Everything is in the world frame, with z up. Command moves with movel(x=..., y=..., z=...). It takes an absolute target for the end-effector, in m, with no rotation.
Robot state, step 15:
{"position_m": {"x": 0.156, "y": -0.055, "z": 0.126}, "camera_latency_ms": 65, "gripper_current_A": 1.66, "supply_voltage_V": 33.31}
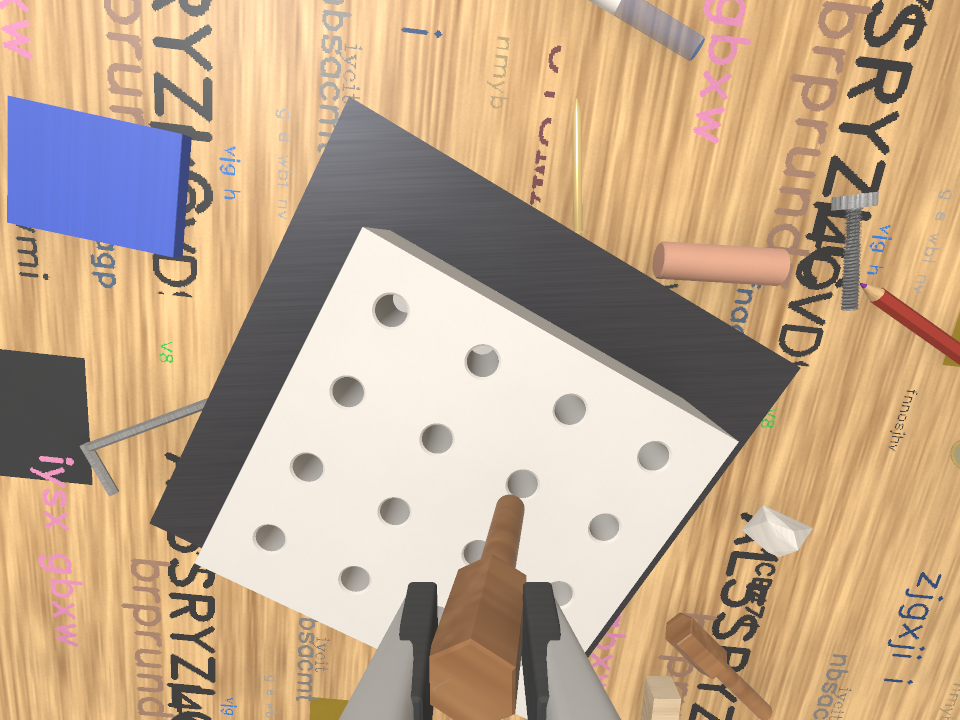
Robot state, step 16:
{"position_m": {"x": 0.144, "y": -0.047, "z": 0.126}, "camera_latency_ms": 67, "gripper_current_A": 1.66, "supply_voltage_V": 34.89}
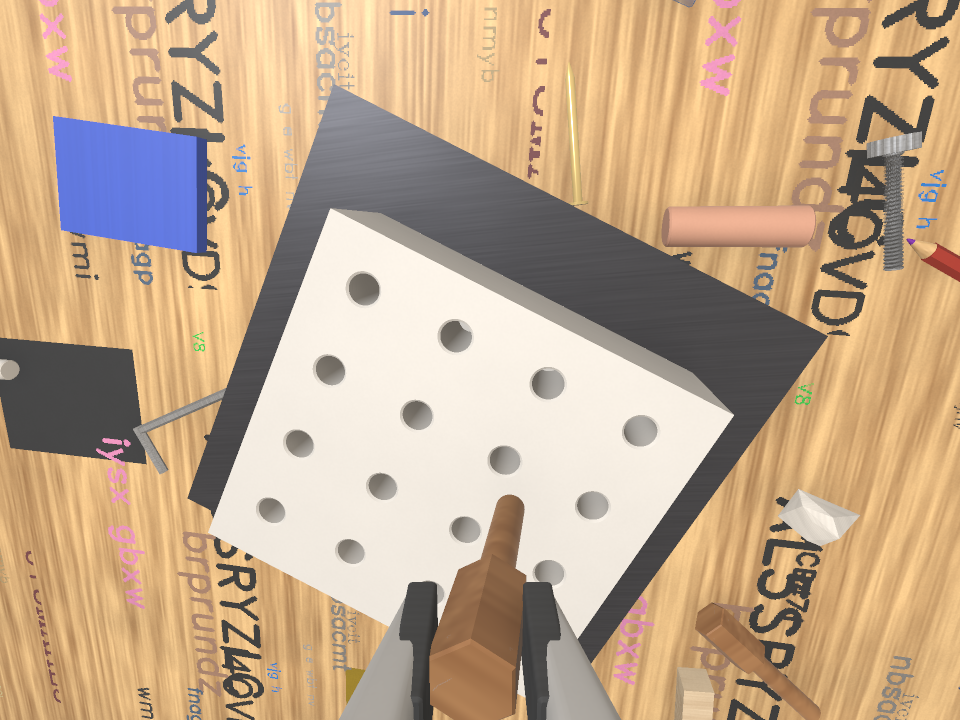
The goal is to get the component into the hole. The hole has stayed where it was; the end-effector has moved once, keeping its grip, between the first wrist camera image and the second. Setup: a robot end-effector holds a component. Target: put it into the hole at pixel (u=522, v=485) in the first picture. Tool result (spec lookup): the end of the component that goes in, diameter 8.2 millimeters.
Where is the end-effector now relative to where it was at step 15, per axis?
{"x": -0.012, "y": 0.008, "z": 0.000}

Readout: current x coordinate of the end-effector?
0.144 m
